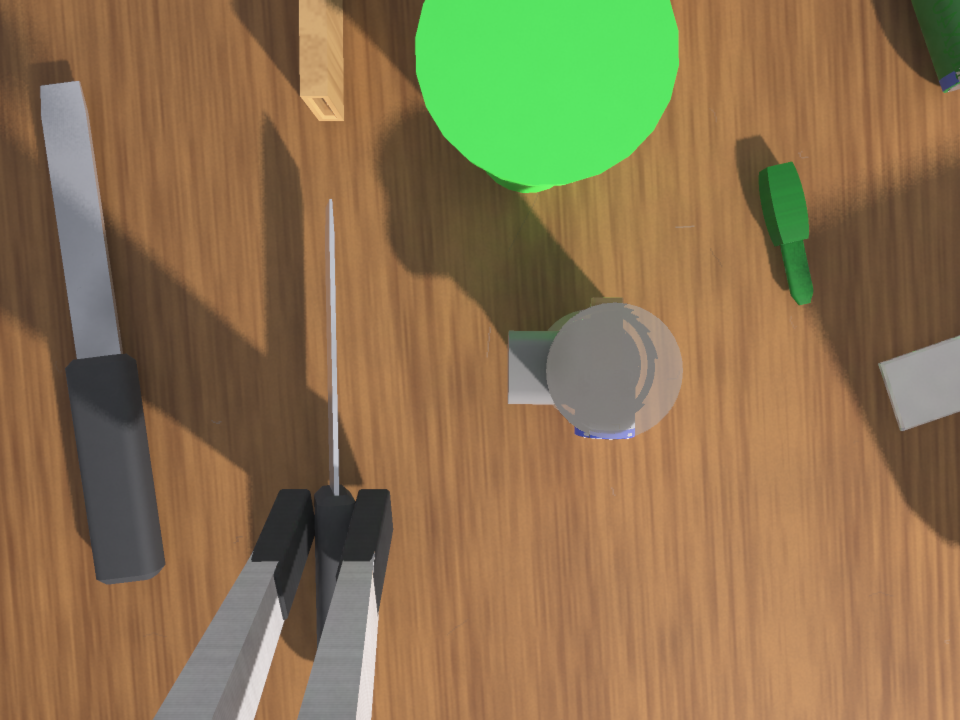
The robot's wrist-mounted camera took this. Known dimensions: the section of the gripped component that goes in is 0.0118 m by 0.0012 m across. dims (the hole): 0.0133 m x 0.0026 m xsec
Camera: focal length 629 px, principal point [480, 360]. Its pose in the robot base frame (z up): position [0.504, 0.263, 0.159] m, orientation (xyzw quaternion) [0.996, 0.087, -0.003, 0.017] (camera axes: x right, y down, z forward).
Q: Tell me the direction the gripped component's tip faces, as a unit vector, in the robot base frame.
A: [-0.18, 0.98, 0.00]

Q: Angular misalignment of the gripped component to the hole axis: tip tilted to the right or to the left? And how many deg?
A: 0.4 deg left

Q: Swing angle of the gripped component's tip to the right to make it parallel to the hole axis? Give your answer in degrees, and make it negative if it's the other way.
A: 0.4

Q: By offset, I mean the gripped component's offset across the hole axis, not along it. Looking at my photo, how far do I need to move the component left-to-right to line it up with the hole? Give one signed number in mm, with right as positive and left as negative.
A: -1.1 mm

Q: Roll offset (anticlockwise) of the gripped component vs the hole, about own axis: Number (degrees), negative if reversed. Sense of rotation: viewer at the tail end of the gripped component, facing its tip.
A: -19.5

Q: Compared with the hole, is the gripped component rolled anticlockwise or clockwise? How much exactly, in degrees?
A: 19.5 deg clockwise

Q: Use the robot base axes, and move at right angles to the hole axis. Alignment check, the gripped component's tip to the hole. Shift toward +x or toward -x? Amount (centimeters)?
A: 0.17 cm -x

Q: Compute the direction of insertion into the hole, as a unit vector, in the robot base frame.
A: [-0.18, 0.98, 0.00]

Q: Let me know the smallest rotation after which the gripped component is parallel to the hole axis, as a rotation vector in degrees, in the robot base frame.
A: [0, 0, 0]

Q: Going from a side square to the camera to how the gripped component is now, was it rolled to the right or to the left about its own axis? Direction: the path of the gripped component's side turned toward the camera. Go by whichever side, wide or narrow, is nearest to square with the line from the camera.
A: right

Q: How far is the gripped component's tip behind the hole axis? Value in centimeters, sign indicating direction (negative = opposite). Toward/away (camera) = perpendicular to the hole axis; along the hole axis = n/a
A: -0.26

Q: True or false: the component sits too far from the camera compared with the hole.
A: False

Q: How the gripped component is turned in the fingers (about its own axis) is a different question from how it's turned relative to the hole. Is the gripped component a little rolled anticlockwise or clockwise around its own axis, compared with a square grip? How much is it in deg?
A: 19.3 deg clockwise

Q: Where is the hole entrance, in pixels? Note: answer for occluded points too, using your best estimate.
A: [323, 109]

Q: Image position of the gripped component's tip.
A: [328, 203]

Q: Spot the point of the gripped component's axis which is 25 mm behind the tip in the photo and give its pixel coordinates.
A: [330, 303]

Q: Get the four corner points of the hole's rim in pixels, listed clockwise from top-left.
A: [310, 99], [321, 99], [334, 118], [324, 118]

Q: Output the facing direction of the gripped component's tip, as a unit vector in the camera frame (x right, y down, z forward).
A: [-0.01, -1.00, -0.03]

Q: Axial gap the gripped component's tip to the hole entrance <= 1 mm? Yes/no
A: no

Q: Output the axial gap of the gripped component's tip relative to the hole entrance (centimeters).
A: 2.43

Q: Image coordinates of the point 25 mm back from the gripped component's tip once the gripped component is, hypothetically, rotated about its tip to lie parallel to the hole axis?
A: [329, 303]

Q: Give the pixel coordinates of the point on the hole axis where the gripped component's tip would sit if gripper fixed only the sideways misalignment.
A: [324, 205]

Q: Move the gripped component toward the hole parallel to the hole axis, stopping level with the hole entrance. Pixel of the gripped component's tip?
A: [327, 105]
